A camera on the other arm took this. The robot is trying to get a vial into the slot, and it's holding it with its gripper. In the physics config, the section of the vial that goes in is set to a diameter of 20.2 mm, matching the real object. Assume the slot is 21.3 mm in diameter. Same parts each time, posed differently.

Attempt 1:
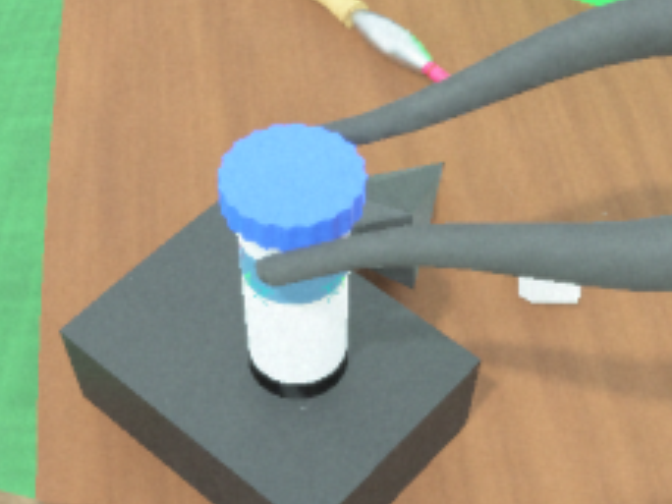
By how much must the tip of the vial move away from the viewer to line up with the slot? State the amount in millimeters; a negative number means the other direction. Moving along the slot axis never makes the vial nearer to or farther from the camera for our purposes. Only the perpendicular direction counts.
0.0
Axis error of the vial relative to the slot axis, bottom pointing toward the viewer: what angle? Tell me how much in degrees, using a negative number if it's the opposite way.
0
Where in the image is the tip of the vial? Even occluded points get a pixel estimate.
(297, 345)

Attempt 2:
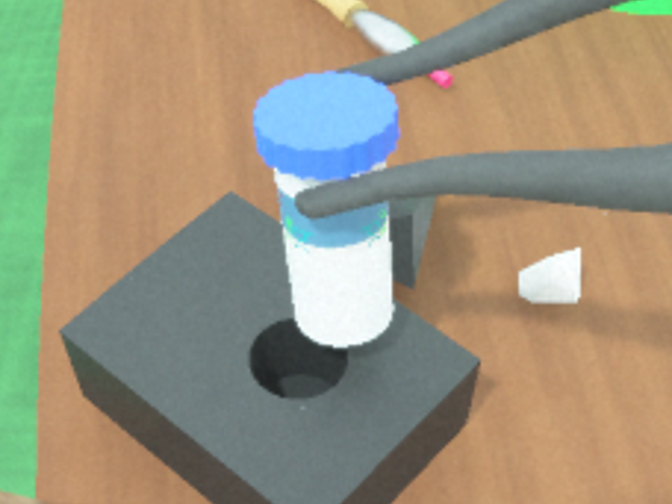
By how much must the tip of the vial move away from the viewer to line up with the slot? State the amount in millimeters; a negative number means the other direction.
-4.9
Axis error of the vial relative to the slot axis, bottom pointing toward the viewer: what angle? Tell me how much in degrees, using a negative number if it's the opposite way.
+8
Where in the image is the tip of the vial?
(344, 314)

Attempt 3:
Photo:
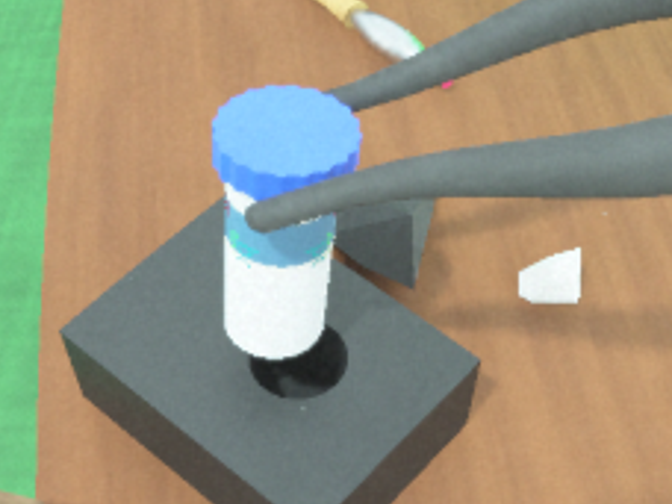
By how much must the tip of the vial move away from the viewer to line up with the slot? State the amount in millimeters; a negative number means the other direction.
-2.2
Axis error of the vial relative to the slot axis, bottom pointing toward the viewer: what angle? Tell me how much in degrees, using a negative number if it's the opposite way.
+4
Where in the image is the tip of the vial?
(273, 322)
